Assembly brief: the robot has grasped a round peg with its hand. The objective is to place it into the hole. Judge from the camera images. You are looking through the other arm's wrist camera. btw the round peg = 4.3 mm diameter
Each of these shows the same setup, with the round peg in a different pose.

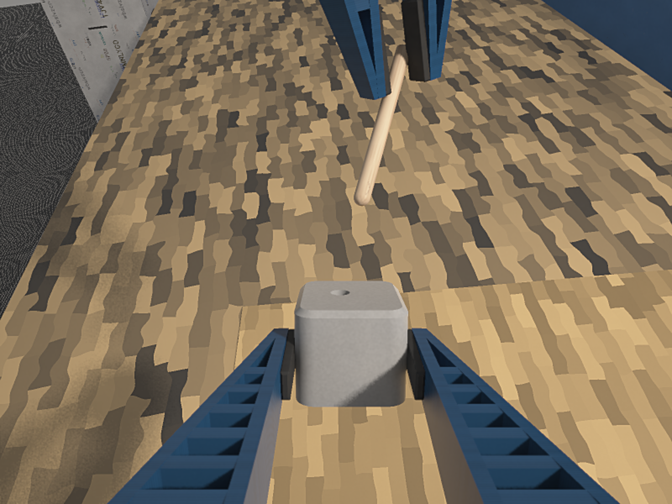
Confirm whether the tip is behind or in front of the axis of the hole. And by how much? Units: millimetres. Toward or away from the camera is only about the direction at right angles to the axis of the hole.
3.7 mm behind

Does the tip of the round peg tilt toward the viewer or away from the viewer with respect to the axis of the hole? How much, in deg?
28° toward

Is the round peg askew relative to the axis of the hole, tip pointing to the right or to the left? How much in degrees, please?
15° left

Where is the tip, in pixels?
[359, 205]

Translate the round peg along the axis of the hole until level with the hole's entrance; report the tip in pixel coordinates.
[358, 288]

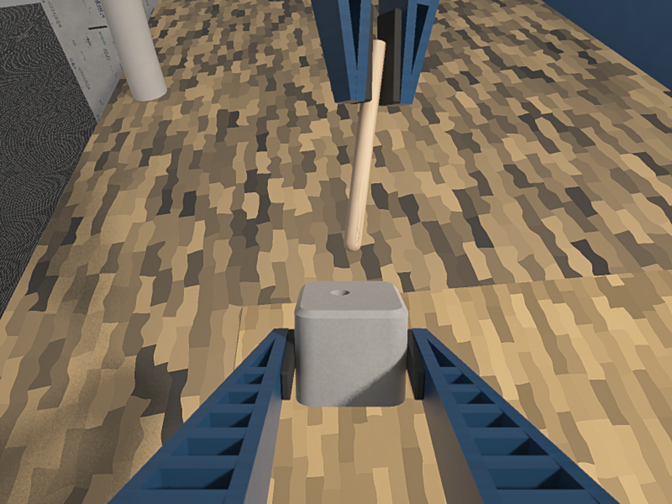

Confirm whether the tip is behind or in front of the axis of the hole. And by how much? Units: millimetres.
5.7 mm in front

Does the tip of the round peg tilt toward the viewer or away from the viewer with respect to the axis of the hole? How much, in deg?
7° toward

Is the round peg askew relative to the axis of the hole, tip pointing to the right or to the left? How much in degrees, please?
7° left

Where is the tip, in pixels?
[351, 251]

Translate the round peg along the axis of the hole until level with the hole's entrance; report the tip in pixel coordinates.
[351, 299]

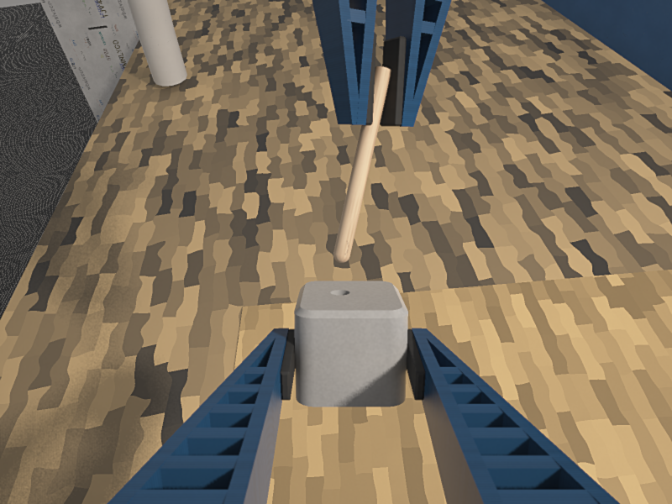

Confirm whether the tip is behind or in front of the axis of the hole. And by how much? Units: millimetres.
0.3 mm behind

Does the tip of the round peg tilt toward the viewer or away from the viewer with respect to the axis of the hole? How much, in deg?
7° toward

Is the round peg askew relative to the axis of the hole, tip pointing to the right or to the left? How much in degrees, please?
12° left

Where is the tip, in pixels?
[339, 262]

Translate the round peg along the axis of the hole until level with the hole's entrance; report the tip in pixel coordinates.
[339, 292]

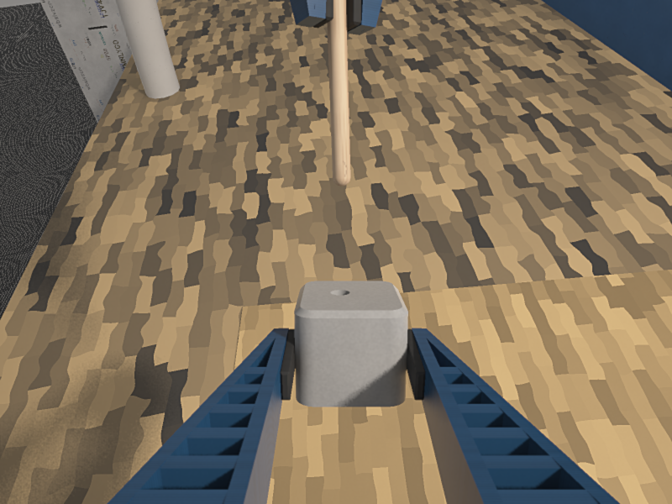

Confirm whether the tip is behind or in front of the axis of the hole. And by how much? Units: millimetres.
3.8 mm in front

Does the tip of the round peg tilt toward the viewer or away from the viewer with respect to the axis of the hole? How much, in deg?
2° away

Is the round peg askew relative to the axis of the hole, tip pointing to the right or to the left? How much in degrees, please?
2° right

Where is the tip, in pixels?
[341, 186]

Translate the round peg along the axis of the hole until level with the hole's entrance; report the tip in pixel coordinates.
[341, 296]
